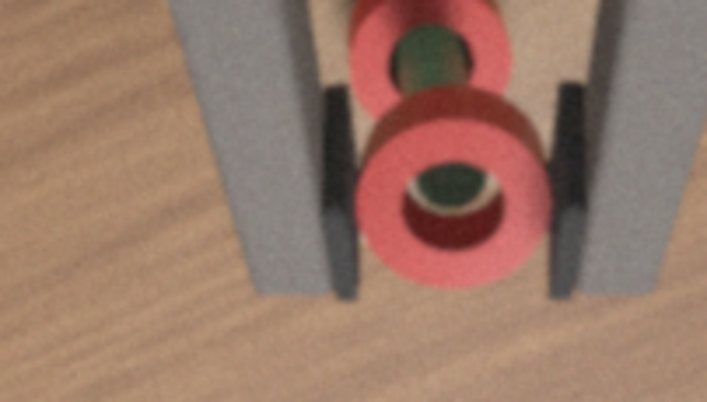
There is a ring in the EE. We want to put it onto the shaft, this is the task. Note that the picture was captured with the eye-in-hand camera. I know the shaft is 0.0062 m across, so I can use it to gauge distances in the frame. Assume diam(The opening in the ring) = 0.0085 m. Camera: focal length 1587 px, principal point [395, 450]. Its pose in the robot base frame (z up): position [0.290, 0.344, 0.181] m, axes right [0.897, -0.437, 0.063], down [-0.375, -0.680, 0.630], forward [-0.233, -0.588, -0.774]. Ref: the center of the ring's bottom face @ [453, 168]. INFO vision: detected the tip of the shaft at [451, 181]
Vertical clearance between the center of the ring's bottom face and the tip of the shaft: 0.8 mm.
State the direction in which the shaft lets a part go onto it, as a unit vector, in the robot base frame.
[0.00, 0.00, -1.00]

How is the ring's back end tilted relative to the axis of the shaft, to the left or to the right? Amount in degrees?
Left, 5 deg

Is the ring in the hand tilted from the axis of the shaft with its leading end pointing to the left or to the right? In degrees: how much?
Right, 5 deg

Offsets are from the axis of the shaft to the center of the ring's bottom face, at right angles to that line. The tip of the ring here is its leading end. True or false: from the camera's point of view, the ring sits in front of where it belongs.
True

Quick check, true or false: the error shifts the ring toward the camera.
True

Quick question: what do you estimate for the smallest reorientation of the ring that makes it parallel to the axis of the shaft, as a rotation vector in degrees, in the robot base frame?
[2, 5, 0]

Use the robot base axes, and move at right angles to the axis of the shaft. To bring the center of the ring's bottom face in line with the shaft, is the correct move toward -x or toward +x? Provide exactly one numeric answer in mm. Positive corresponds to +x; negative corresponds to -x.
-0.8

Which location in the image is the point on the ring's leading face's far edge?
[467, 247]

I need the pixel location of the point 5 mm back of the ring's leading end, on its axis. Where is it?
[453, 199]

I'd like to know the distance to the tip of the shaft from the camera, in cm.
13.6 cm

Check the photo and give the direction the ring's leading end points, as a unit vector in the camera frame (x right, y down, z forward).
[0.03, -0.63, 0.77]

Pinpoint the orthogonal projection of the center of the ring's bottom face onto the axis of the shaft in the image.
[452, 186]

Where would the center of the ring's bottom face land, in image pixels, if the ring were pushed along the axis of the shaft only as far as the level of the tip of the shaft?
[452, 163]
